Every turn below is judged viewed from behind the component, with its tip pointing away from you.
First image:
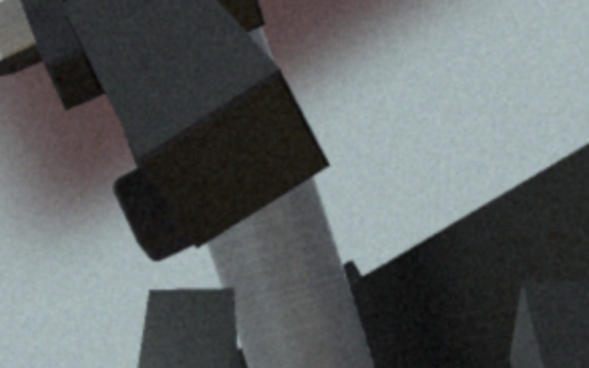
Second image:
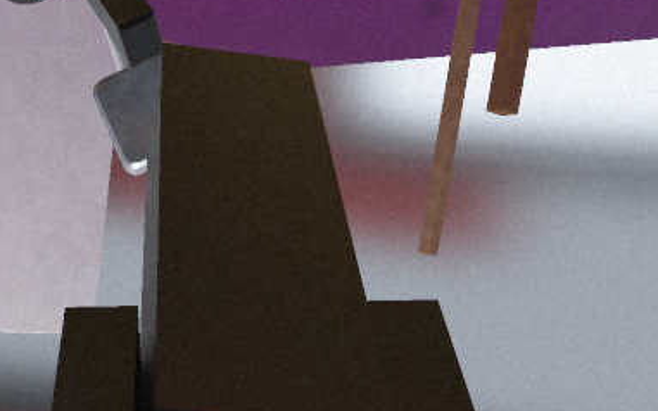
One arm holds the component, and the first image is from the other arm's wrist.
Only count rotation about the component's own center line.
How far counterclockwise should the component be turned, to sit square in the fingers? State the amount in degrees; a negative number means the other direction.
10
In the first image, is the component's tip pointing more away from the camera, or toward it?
Toward
